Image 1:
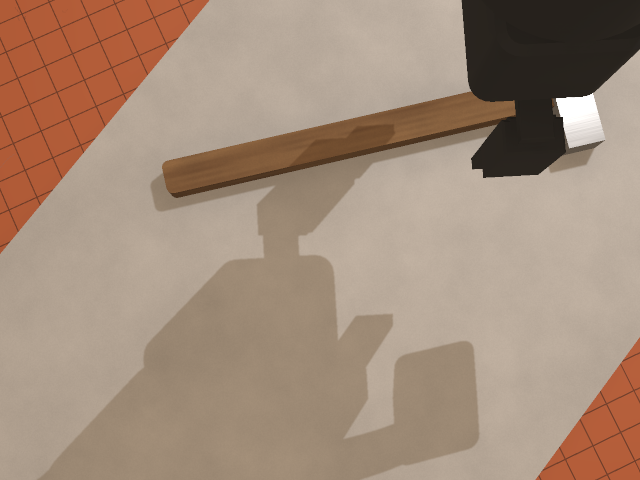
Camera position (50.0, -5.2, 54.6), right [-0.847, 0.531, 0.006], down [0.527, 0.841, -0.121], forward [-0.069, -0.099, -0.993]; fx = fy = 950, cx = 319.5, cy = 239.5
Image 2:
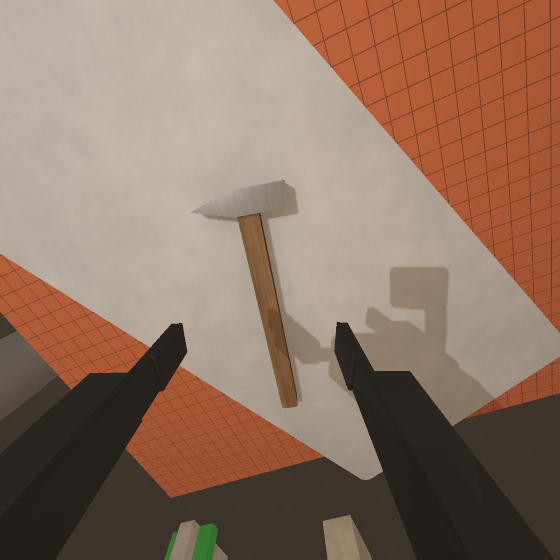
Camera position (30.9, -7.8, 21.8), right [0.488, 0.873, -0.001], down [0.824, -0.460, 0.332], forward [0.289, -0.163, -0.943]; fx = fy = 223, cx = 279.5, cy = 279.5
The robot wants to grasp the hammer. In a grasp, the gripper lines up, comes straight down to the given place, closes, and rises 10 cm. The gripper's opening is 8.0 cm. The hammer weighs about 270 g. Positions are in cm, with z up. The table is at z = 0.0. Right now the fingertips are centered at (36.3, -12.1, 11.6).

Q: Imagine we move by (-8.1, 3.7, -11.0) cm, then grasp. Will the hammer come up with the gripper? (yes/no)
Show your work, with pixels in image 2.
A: Open fingertips: (213, 176) and (305, 175)
Their height above the table: 0.6 cm
Way in: clear.
The fingers overlap it by 1.5 cm from their tips.
They meet a corner or a slope.
That's too steep for friction to hold.
Answer: no

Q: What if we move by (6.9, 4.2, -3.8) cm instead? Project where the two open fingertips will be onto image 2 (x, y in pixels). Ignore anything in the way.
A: (305, 354) and (412, 353)

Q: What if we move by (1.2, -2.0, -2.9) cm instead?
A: (189, 338) and (305, 337)

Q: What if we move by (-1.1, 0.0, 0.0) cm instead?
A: (172, 321) and (326, 320)

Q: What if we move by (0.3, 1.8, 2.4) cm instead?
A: (199, 357) and (389, 356)

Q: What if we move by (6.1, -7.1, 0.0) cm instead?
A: (155, 450) and (275, 450)

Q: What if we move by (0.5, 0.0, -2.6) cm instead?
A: (205, 320) and (328, 319)

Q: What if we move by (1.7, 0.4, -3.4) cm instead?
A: (224, 325) and (339, 324)
